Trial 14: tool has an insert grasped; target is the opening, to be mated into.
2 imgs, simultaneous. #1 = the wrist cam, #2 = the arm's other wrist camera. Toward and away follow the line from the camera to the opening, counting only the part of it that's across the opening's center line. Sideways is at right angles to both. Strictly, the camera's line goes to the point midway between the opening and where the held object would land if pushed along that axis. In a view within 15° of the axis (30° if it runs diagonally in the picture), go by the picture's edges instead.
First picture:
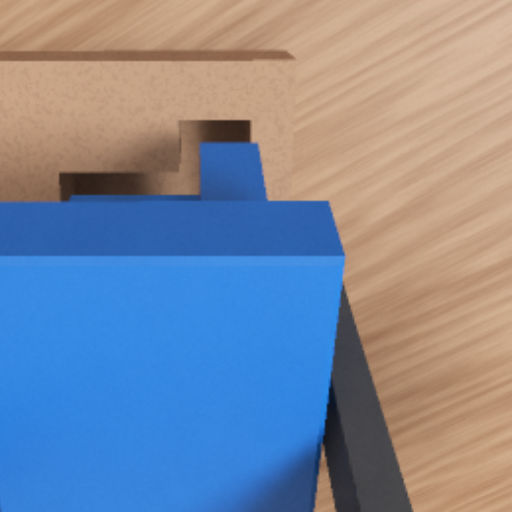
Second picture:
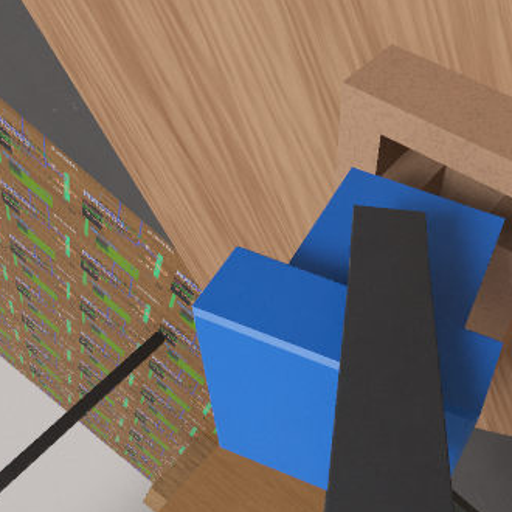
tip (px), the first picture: [163, 227]
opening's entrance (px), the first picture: [154, 214]
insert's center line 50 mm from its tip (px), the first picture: [153, 372]
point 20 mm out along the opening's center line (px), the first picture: [149, 241]
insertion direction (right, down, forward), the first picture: [0.03, -0.38, 0.92]
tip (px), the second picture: [414, 249]
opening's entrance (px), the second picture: [438, 231]
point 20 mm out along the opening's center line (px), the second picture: [401, 274]
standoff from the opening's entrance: 12 mm
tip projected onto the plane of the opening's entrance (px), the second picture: [437, 223]
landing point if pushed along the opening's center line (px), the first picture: [165, 211]
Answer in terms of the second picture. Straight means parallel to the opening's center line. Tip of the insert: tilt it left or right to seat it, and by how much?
Right by 11°
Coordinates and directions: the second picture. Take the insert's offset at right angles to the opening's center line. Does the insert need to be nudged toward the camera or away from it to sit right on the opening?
Away from it
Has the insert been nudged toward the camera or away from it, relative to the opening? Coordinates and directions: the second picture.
Toward it
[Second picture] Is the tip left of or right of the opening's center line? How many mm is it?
left, 2 mm
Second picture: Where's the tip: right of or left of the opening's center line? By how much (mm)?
left, 2 mm
